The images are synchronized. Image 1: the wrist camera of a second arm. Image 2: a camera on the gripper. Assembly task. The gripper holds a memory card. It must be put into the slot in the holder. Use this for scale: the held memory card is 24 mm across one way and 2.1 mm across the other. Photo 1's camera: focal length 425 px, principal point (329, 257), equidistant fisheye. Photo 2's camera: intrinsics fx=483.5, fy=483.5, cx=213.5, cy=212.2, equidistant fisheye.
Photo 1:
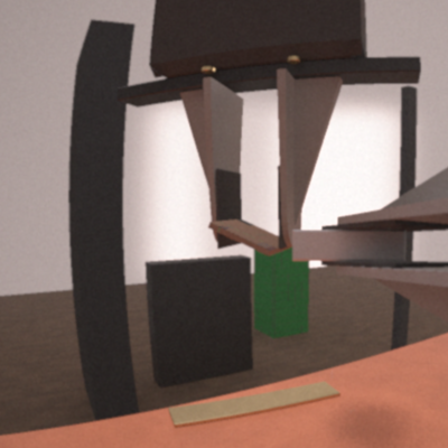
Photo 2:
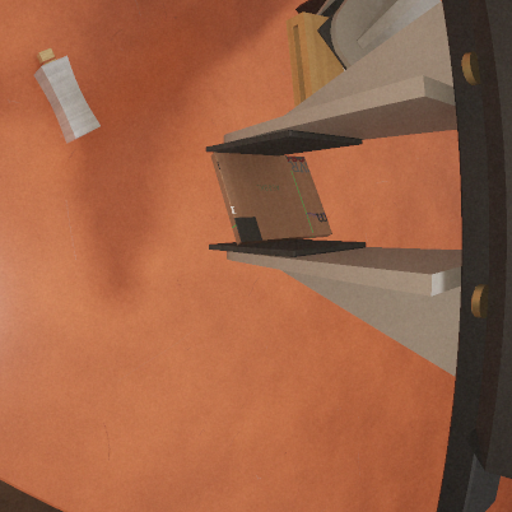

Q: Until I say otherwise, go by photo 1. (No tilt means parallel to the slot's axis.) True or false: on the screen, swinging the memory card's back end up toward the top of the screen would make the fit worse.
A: True
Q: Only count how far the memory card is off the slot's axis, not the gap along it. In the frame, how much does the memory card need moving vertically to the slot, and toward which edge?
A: 2.9 mm, toward the bottom edge
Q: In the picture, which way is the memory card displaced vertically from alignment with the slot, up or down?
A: Up
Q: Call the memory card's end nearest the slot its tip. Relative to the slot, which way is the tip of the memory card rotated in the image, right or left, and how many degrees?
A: Left, 3 degrees
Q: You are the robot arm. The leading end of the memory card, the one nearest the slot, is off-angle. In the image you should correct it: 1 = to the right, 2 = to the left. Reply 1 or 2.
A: 1
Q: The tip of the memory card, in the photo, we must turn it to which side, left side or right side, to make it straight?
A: right
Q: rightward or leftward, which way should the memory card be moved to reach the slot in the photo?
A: rightward
